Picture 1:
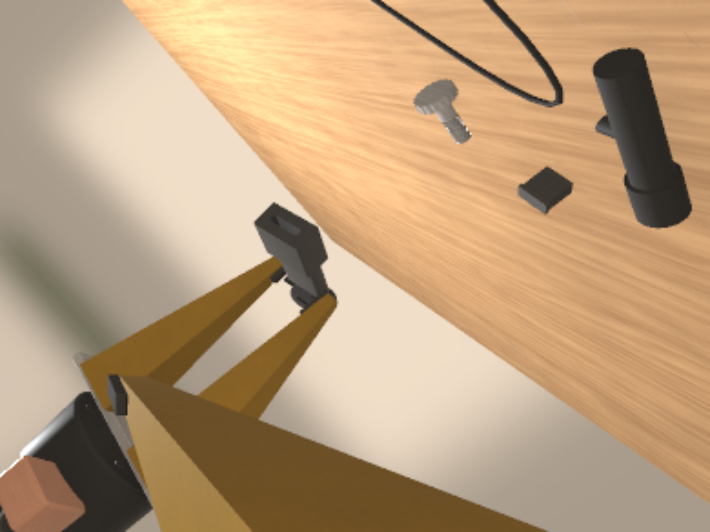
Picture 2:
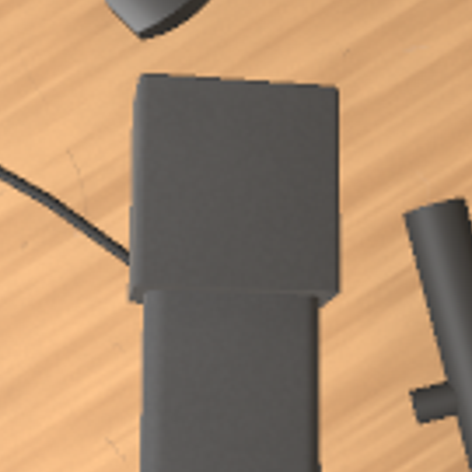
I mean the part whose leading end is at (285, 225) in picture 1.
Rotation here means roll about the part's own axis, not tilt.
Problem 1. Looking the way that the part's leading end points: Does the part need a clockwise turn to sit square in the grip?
No
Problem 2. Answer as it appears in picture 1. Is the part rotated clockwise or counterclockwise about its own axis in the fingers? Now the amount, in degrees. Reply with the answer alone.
14° counterclockwise
